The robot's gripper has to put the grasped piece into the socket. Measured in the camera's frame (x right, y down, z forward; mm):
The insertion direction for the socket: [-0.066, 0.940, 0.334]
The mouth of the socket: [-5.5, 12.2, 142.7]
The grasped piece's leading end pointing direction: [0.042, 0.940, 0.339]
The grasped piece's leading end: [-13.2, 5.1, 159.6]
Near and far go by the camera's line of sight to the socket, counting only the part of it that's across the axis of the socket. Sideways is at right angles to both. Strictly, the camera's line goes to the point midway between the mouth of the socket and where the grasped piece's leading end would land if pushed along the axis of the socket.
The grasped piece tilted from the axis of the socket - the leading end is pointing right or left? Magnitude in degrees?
Right, 6°
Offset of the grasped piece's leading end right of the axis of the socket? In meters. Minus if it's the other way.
-0.0071
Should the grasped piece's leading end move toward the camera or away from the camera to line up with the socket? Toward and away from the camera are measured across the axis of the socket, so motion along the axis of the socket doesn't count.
Toward
